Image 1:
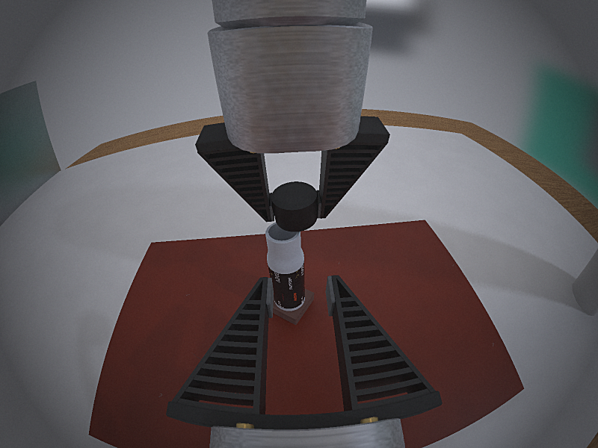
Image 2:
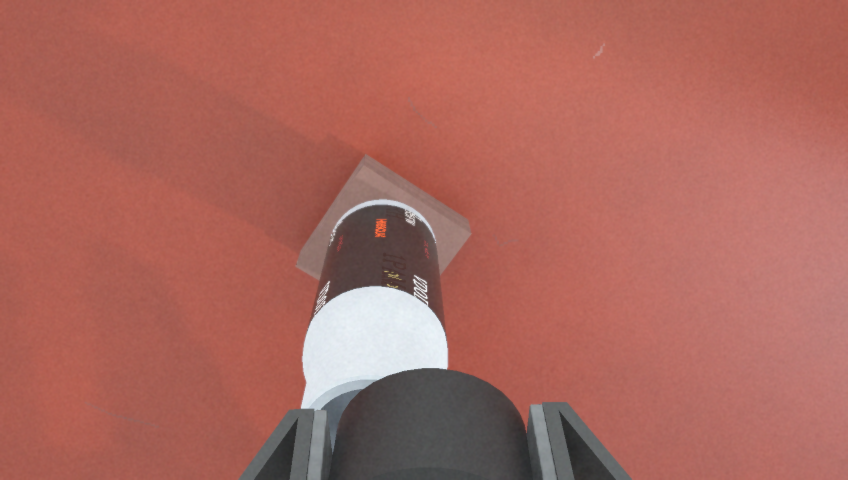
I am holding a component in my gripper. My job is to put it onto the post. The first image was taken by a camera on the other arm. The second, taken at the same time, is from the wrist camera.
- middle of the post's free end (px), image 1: (282, 230)
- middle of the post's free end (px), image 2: (370, 440)
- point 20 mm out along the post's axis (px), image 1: (280, 206)
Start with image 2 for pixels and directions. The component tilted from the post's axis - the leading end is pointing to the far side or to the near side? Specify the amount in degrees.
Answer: near side, 7°
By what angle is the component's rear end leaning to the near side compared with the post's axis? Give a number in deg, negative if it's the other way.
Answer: -7
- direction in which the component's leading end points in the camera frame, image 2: [0.02, -0.48, 0.88]
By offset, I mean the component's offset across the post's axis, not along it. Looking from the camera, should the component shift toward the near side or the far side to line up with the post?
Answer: Far side
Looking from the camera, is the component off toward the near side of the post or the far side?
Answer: Near side
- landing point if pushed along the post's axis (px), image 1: (296, 225)
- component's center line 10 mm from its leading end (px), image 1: (295, 205)
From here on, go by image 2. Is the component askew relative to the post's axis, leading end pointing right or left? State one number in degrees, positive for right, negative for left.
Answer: 2
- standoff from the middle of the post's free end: 7.5 mm
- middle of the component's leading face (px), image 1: (296, 216)
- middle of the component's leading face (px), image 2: (431, 442)
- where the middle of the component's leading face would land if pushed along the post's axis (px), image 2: (429, 412)
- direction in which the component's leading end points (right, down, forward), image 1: [0.07, 0.70, 0.71]
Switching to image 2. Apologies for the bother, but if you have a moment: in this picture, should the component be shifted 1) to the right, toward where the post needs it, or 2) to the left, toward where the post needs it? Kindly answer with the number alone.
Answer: 2
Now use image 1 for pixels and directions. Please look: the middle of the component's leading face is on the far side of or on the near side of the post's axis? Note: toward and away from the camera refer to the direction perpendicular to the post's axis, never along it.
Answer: far side
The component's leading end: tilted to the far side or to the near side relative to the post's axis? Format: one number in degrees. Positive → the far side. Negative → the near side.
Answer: 7
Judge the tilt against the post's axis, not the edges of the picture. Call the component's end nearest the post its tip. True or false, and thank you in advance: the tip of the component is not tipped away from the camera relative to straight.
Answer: False
